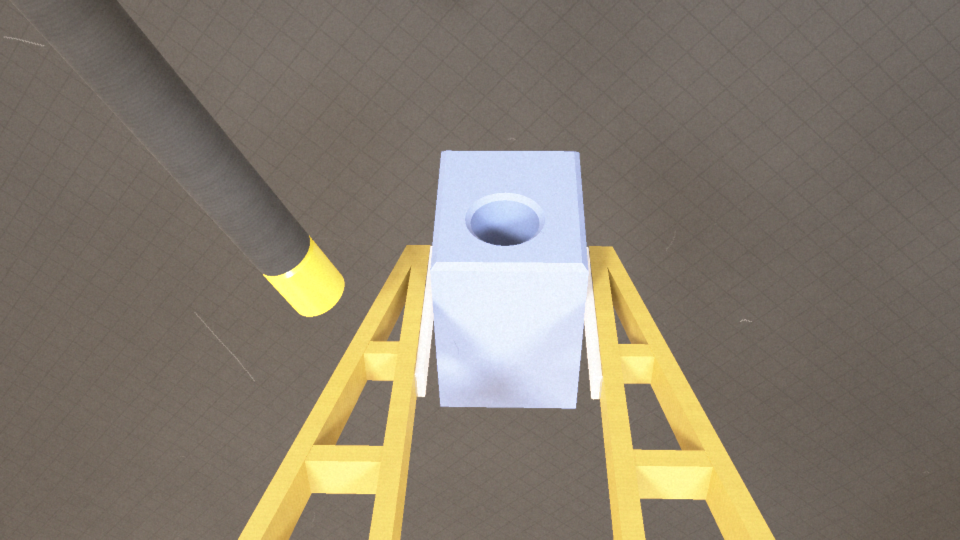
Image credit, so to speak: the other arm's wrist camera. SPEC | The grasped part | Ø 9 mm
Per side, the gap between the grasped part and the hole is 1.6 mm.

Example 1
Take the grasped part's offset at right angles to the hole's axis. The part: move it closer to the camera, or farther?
Farther
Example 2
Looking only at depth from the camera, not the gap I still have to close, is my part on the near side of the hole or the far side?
It's on the near side.
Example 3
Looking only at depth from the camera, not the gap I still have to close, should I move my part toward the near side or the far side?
Toward the far side.
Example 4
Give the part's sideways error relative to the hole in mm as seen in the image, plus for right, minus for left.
-31.5 mm
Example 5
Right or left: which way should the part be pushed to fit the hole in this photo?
It should be pushed to the right.
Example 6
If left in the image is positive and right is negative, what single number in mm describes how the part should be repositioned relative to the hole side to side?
-31.5 mm
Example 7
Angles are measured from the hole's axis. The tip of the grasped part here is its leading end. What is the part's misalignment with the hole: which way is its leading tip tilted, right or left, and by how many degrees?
Right, 21 degrees
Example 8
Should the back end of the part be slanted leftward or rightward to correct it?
It should be slanted rightward.
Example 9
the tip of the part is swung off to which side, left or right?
right
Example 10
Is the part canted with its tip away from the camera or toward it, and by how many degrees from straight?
Tip away from the camera, 4°
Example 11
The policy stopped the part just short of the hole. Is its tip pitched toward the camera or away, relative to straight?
Its tip is pitched away from the camera.
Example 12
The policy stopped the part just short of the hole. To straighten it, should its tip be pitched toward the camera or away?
Its tip should be pitched toward the camera.
